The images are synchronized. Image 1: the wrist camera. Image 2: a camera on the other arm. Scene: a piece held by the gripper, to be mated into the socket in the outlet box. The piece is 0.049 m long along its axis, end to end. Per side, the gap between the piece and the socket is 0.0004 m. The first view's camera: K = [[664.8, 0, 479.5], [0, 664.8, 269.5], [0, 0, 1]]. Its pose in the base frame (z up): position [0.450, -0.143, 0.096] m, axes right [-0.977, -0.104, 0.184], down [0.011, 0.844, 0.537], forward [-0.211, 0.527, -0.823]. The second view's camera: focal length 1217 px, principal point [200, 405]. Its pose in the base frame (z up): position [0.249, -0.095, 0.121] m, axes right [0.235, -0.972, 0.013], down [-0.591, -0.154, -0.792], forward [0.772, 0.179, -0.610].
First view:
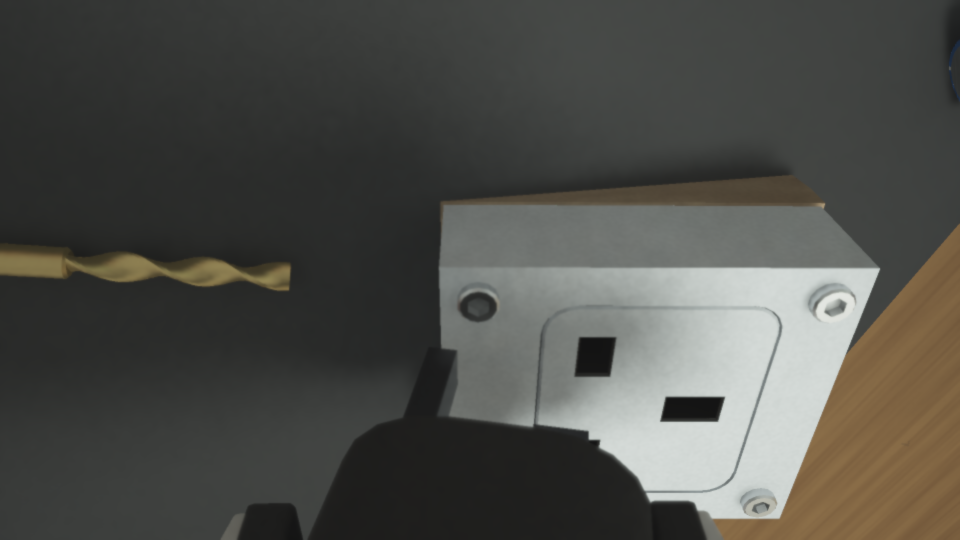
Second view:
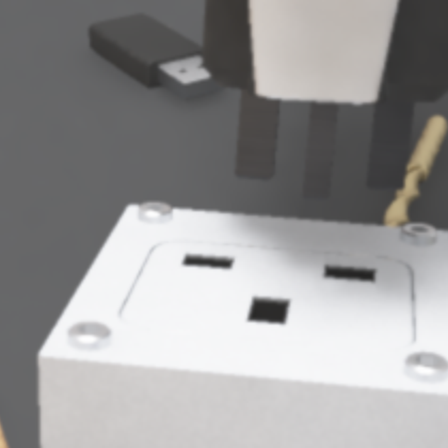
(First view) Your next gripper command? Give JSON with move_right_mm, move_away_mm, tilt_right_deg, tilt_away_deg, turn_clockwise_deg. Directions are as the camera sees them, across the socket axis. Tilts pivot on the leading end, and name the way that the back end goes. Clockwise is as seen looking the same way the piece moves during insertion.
{"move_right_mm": 21.2, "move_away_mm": 9.6, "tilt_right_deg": 10, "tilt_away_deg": 3, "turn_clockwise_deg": 0}

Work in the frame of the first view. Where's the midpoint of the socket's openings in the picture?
[646, 409]

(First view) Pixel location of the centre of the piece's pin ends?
[509, 428]

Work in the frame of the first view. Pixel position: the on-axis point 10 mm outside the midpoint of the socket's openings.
[661, 457]

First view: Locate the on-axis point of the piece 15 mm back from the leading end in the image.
[494, 513]

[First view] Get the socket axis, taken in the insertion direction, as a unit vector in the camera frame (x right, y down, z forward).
[-0.01, -0.54, 0.84]

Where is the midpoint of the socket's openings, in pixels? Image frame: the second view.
[273, 290]

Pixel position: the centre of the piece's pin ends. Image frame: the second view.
[317, 190]

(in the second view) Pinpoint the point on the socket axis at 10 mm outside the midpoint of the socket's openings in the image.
[277, 225]

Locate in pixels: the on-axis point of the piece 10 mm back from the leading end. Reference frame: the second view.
[323, 127]

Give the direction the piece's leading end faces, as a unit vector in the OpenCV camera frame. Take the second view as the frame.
[-0.07, 0.95, 0.30]

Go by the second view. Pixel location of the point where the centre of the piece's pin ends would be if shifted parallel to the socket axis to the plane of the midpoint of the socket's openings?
[313, 240]

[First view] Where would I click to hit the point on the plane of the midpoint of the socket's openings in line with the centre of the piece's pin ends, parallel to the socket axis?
[506, 388]
